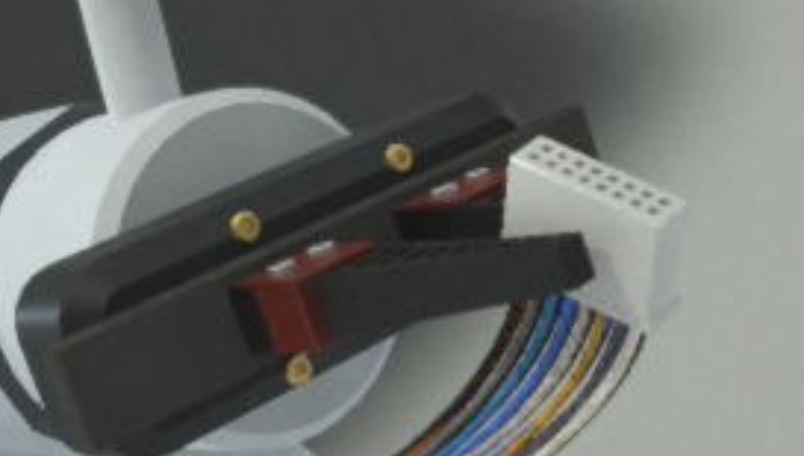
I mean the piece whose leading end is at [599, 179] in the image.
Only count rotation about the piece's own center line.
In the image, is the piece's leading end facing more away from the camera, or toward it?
Toward

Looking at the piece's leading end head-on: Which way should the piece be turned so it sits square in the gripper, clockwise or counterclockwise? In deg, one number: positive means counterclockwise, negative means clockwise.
-9

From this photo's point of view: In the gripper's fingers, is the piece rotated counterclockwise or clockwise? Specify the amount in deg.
Counterclockwise, 9°
